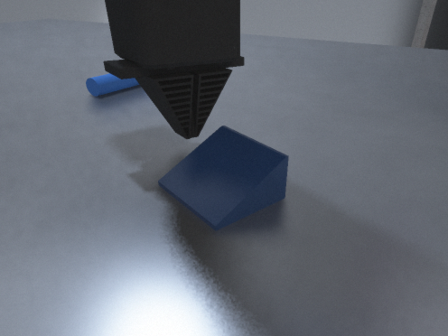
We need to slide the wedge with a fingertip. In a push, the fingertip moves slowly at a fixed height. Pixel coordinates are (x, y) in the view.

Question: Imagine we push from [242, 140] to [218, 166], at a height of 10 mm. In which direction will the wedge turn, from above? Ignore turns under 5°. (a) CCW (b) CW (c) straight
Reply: a
